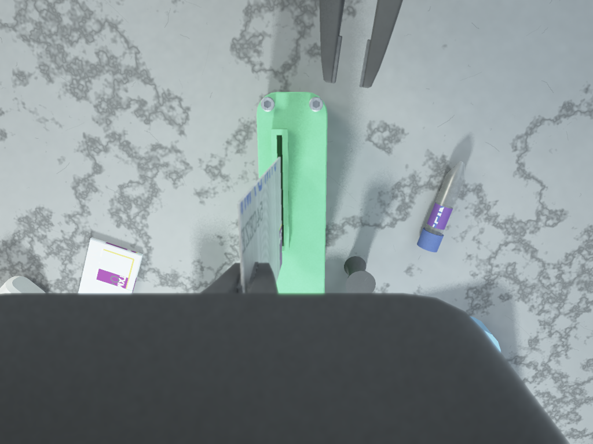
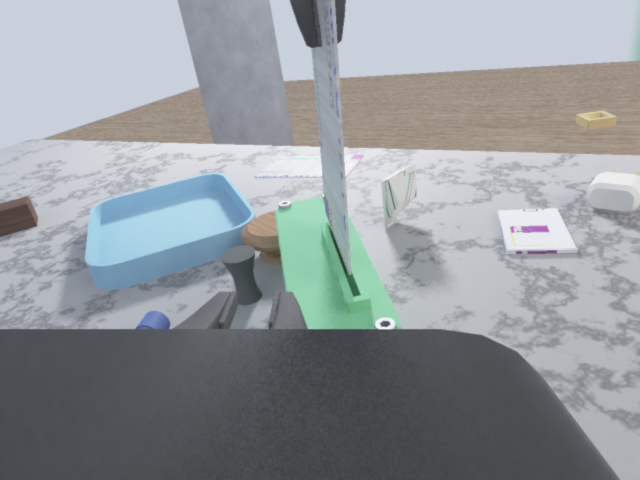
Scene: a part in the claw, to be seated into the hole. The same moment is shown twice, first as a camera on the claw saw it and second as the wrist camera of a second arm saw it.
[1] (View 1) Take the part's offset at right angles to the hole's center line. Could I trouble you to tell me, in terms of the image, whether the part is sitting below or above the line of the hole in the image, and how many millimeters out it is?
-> Below, 9 mm

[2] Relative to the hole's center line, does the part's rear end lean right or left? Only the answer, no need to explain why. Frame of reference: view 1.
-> Left
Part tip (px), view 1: (280, 212)
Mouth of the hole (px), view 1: (280, 193)
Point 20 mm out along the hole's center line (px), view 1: (277, 203)
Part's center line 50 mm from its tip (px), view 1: (264, 249)
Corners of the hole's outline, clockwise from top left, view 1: (276, 134), (282, 134), (283, 246), (278, 246)
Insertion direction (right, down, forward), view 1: [0.00, -0.30, 0.96]
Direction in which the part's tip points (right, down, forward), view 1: [0.06, -0.30, 0.95]
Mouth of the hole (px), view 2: (341, 255)
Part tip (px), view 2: (336, 239)
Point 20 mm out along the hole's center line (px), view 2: (334, 206)
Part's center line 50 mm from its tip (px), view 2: (326, 108)
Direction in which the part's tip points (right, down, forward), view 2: [0.08, 0.89, 0.45]
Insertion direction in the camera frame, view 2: [0.14, 0.88, 0.46]
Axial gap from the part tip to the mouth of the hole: 2 mm
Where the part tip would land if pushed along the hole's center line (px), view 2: (337, 244)
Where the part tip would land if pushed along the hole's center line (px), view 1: (280, 210)
